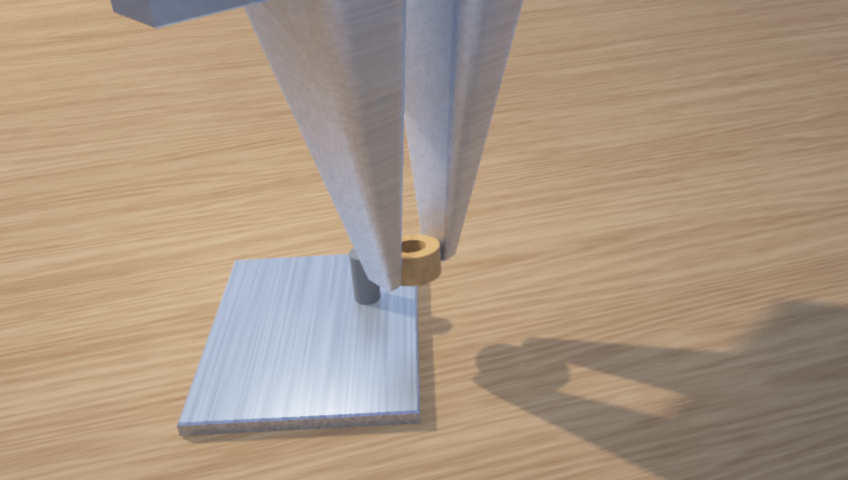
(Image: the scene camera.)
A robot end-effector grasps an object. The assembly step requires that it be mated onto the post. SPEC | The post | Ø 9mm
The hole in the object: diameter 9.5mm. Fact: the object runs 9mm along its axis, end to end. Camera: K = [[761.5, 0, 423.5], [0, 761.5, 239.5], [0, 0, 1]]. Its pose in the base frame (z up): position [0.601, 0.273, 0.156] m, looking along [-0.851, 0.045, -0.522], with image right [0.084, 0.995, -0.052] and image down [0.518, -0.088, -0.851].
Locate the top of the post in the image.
[362, 252]

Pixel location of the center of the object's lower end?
[412, 273]

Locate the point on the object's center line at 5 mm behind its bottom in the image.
[411, 258]

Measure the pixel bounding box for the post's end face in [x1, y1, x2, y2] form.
[349, 245, 376, 260]

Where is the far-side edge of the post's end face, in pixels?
[362, 245]

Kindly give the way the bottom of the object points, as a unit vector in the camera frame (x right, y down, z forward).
[0.08, 0.91, 0.40]

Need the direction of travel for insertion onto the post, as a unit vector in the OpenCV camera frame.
[0.05, 0.85, 0.52]

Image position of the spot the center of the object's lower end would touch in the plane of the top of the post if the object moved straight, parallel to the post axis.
[413, 281]

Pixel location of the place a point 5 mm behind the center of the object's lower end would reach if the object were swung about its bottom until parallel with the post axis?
[411, 260]

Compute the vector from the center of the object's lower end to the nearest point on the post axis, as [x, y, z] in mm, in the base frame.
[-19.0, -15.3, 0.0]

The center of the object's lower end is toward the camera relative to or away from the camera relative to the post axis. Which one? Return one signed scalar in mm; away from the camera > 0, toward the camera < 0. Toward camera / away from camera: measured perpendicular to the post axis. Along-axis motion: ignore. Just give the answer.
-19

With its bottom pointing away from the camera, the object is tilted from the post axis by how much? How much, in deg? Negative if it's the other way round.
-8

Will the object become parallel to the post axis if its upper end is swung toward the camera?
Yes

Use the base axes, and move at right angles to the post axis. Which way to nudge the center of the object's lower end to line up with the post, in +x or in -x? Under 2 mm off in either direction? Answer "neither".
-x

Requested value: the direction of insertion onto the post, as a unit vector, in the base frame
[0.00, 0.00, -1.00]

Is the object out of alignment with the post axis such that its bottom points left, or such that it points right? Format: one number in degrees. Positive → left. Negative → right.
-1

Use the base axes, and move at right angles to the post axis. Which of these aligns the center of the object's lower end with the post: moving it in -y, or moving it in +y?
-y

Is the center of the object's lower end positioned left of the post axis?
No

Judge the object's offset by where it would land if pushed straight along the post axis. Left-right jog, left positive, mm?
15 mm

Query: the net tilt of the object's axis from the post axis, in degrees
8
